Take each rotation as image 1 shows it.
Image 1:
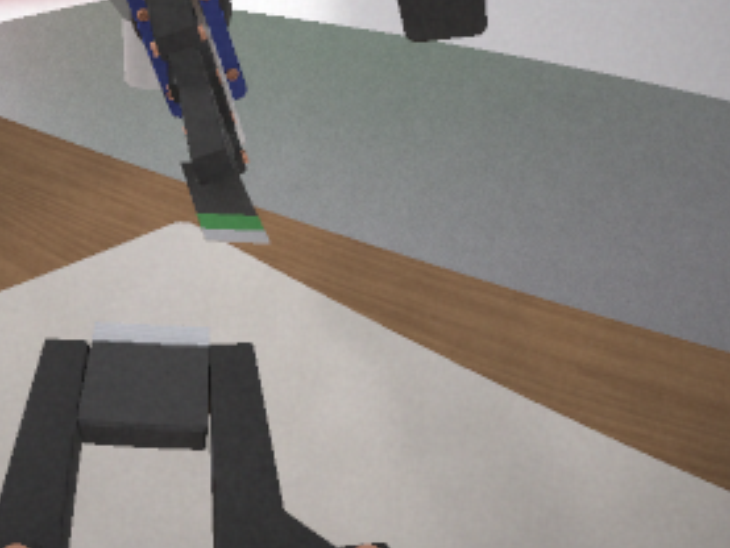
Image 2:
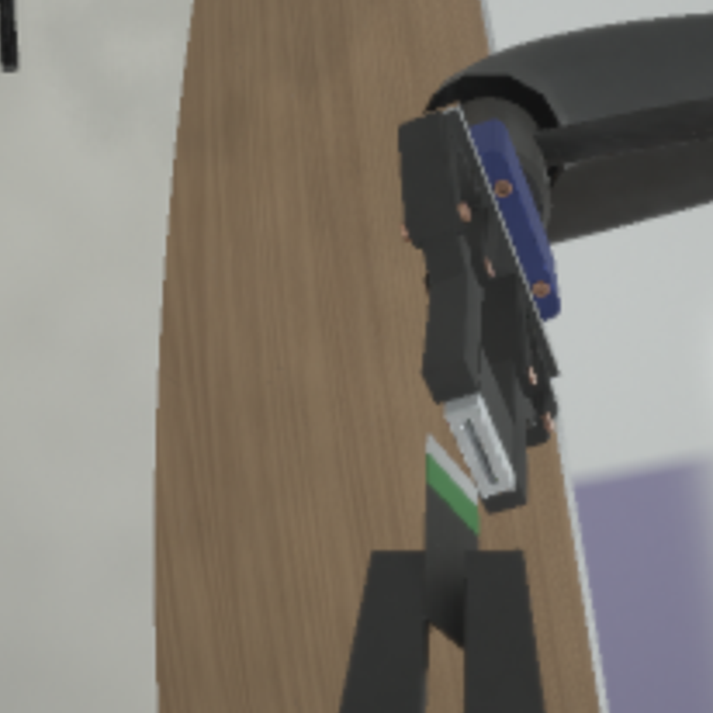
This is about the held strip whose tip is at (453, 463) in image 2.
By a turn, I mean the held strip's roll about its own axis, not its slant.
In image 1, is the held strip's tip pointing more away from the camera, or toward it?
toward
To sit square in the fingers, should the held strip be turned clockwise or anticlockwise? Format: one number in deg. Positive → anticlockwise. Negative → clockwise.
29.2
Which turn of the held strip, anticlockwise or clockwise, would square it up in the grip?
anticlockwise
